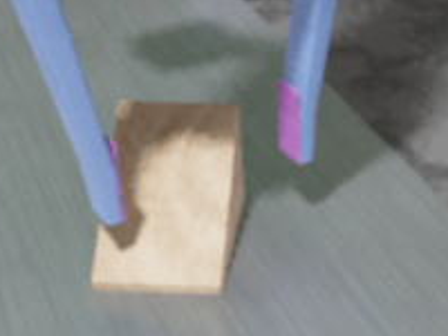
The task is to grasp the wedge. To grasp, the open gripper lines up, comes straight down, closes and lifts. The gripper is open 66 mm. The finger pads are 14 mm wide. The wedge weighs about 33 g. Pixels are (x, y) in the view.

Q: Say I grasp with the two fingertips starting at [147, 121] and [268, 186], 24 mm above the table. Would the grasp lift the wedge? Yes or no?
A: No
